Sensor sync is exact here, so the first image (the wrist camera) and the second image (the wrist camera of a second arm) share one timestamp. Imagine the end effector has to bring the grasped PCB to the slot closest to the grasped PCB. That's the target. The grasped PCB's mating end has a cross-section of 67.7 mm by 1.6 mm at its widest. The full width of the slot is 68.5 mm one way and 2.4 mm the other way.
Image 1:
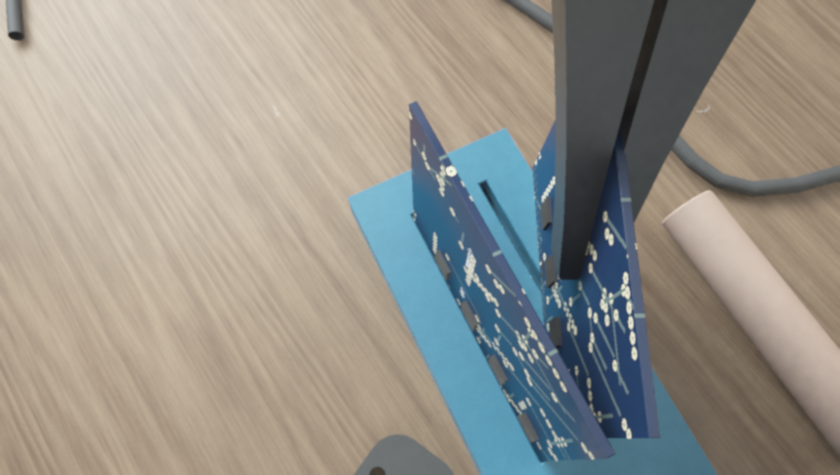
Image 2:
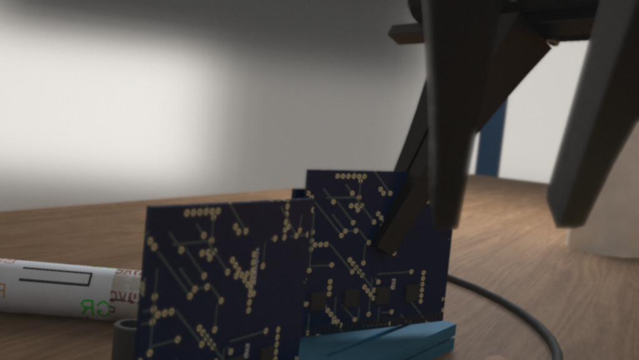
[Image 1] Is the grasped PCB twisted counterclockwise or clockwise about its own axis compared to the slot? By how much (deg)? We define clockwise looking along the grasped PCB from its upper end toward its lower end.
25° clockwise
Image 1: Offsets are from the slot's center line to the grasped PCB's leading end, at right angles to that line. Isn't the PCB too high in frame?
No
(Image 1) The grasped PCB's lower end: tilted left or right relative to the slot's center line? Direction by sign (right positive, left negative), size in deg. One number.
-2
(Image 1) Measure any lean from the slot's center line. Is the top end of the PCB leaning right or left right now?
Right
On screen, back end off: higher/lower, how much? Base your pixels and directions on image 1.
Lower, 2°
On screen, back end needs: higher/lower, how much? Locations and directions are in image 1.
Higher, 2°
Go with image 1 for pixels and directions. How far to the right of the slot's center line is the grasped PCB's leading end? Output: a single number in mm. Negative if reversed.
-1.2
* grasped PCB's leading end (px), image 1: (544, 293)
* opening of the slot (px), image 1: (546, 293)
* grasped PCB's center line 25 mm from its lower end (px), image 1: (570, 267)
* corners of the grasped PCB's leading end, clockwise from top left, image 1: (532, 172), (538, 172), (558, 431), (551, 432)
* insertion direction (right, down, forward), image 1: [0.01, 0.34, 0.94]
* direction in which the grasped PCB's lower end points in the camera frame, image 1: [-0.02, 0.31, 0.95]
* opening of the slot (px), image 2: (375, 336)
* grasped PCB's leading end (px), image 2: (372, 328)
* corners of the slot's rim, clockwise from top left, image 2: (323, 354), (412, 320), (417, 321), (329, 356)
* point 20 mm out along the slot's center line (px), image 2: (380, 284)
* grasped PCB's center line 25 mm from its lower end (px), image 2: (378, 263)
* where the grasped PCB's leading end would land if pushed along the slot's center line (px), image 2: (371, 335)
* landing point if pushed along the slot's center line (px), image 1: (542, 296)
